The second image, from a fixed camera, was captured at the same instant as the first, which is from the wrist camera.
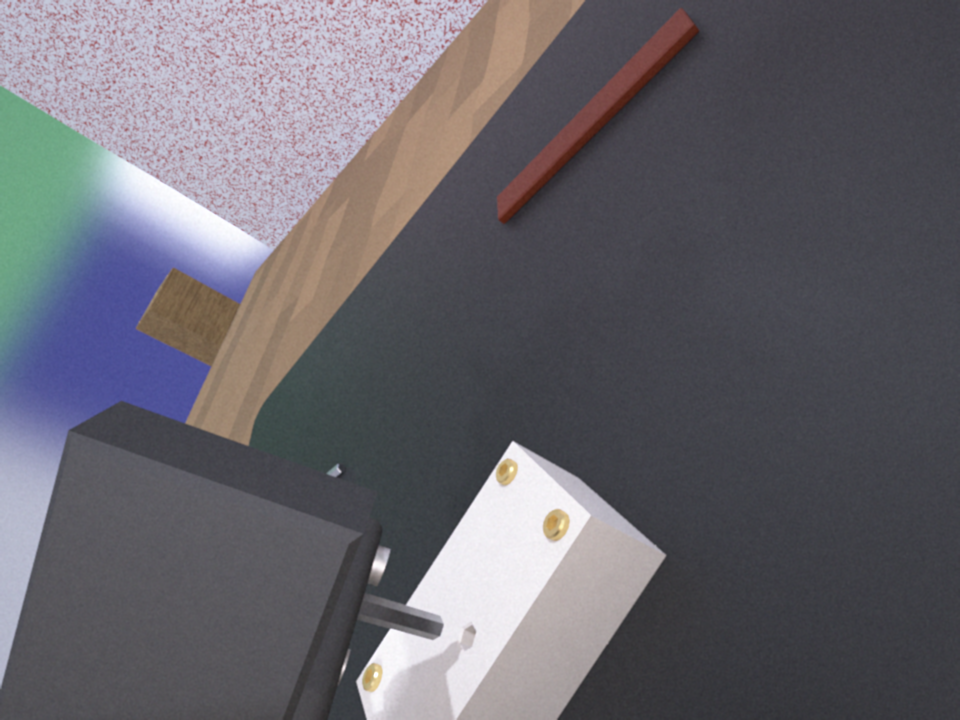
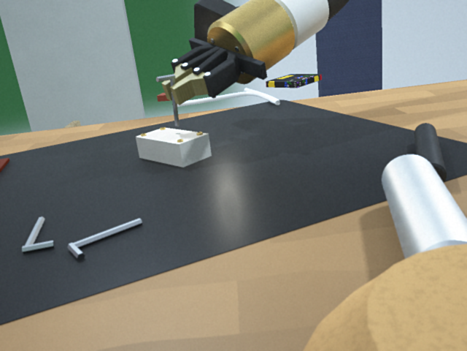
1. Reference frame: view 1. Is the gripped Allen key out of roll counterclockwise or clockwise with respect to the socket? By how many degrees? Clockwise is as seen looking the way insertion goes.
4° clockwise
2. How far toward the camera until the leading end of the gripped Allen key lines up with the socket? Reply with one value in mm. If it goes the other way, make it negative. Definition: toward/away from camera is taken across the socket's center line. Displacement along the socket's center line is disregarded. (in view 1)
0
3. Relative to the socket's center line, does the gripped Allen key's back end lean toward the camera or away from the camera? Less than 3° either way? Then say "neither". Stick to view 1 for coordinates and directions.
neither
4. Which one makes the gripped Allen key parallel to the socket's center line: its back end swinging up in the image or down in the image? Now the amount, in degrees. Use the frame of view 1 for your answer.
3° up
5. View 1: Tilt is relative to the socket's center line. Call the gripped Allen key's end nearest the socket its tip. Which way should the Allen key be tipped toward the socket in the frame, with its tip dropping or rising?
dropping
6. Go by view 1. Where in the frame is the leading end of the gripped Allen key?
(437, 628)
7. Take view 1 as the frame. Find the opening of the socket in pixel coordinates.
(466, 637)
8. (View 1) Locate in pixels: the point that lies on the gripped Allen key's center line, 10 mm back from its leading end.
(392, 615)
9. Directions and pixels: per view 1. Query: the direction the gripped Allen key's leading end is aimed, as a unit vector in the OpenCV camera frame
[0.78, 0.42, 0.47]
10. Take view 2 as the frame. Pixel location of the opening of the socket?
(177, 133)
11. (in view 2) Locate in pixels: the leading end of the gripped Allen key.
(177, 125)
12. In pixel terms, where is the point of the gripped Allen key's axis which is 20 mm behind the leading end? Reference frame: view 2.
(174, 103)
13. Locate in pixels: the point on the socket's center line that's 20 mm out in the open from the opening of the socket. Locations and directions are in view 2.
(174, 111)
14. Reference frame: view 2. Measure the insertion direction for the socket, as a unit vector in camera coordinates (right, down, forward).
[0.11, 0.94, 0.34]
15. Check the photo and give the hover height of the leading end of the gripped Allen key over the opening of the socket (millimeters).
7
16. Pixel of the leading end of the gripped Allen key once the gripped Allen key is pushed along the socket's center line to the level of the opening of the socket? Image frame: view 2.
(178, 133)
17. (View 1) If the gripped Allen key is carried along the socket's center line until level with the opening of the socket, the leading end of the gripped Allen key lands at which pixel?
(467, 639)
